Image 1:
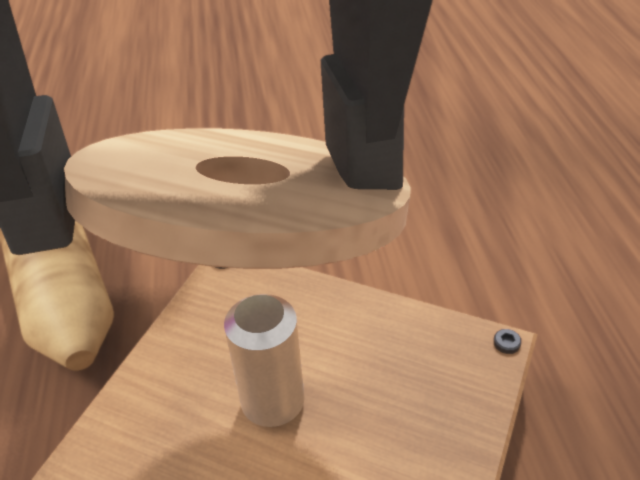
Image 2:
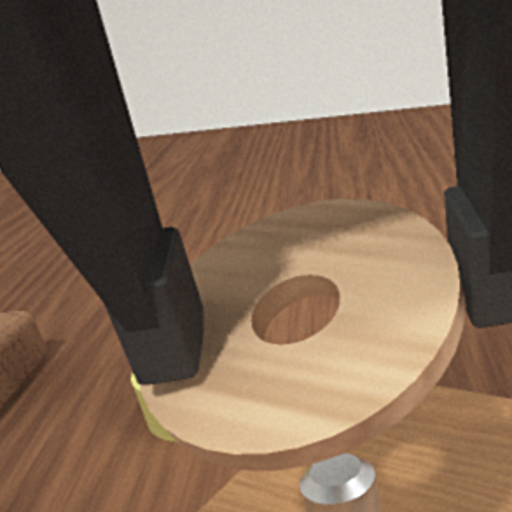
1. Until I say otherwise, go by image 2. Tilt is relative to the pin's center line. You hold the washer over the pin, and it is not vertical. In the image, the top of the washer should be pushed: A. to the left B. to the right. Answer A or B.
B

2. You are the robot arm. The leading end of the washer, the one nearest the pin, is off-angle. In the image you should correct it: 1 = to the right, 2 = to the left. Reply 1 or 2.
2

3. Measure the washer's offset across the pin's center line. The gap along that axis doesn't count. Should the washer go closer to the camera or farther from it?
Closer

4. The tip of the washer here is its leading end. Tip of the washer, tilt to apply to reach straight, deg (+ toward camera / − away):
18°
